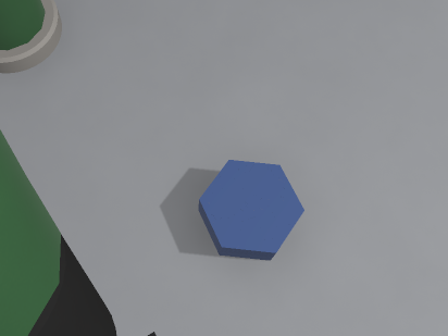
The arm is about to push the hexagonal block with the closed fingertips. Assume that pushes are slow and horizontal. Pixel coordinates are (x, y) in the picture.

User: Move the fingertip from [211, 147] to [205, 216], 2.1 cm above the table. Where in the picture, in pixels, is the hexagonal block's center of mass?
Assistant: [249, 210]

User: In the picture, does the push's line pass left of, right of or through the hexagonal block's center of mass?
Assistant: Left of it

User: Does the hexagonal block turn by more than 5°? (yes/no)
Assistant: yes
